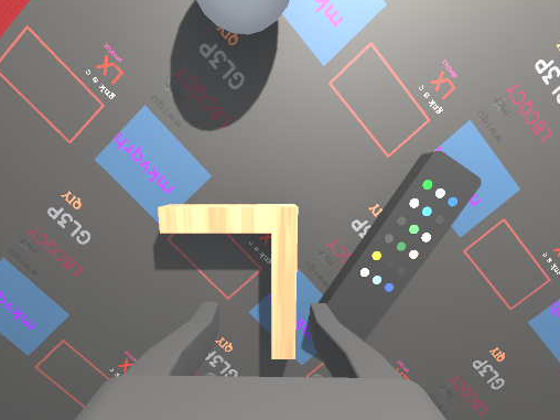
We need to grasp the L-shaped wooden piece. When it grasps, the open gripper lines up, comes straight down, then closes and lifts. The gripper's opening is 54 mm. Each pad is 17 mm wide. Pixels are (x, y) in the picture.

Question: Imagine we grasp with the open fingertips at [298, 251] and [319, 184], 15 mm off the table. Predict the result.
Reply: A finger hits the L-shaped wooden piece on the way in.
